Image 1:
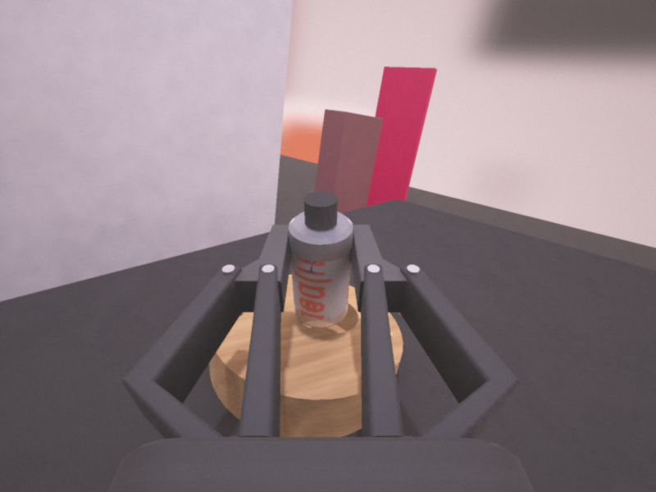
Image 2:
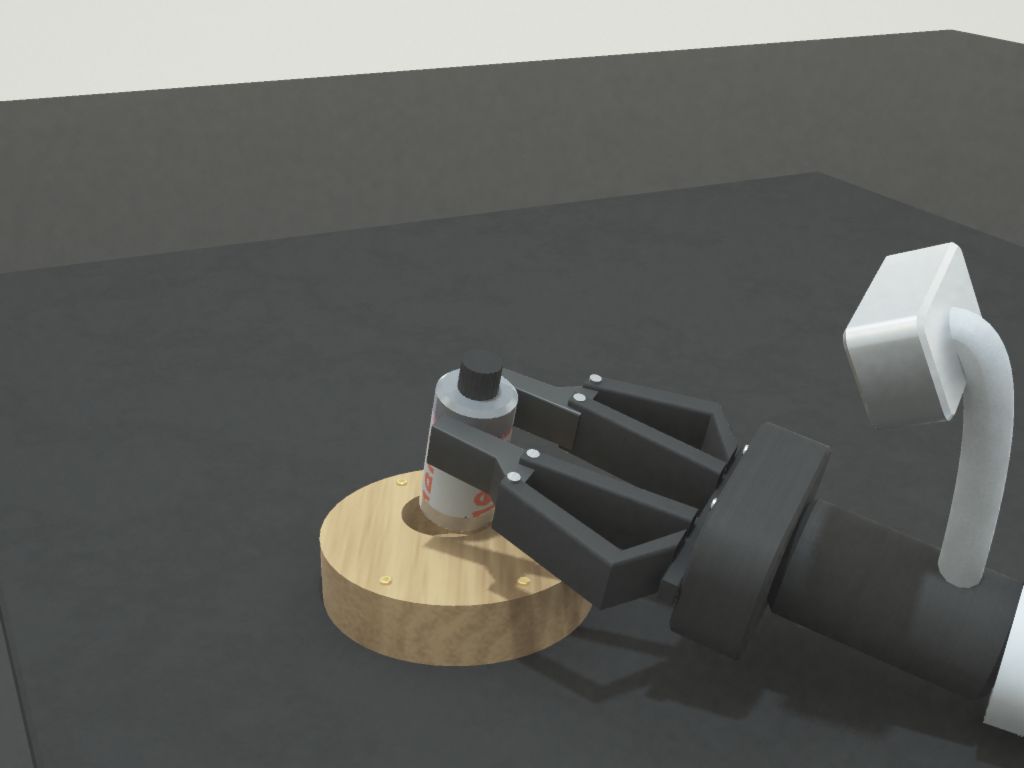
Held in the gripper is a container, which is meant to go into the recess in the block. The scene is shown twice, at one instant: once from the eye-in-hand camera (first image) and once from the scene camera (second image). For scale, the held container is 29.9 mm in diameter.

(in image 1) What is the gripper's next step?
Swing the container's top 6° to the right and 14° further from the camera, pivoting on its lower end. Move the container 3.6 mm to the right and 6.1 mm further from the camera. Then push it straight in.
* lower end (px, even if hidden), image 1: (320, 309)
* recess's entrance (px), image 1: (326, 312)
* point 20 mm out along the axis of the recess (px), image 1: (331, 282)
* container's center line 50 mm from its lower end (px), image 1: (320, 235)
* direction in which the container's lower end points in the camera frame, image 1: [0.00, 0.82, 0.57]
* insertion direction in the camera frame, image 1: [-0.13, 0.92, 0.37]
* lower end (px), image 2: (457, 508)
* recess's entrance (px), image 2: (449, 512)
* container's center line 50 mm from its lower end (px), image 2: (475, 404)
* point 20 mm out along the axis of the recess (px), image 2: (449, 466)
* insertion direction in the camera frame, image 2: [-0.01, 0.92, 0.40]
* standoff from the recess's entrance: 5.4 mm
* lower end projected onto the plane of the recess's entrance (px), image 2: (457, 520)
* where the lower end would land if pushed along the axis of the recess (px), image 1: (319, 317)
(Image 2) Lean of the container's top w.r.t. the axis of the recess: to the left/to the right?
right
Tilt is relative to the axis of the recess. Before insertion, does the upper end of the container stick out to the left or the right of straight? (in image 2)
right
